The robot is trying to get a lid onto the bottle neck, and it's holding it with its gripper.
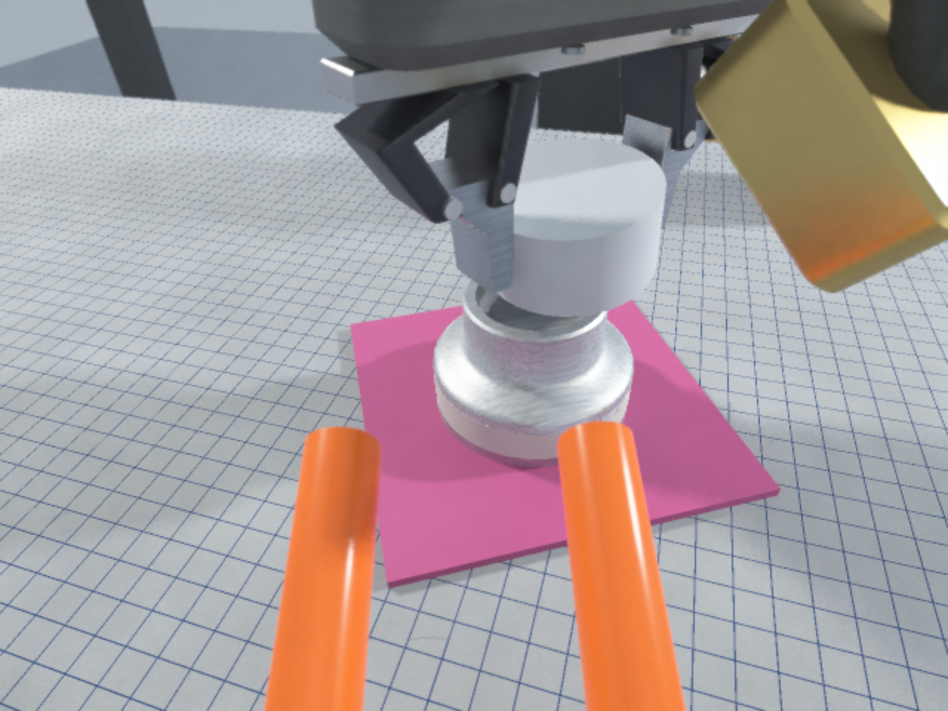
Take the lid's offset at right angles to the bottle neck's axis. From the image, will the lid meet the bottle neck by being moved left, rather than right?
Yes
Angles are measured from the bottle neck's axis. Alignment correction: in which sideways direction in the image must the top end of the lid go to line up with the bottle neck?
Right
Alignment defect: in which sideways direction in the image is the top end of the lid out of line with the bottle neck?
Left
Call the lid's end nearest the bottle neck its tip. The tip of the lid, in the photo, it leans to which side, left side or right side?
right
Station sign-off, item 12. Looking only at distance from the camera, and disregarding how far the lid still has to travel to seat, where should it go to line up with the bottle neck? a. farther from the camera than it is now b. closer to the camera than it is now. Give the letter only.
a
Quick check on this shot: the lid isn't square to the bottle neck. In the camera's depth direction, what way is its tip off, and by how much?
Away from the camera, 7°
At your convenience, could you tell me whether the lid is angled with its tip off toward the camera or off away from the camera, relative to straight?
Away
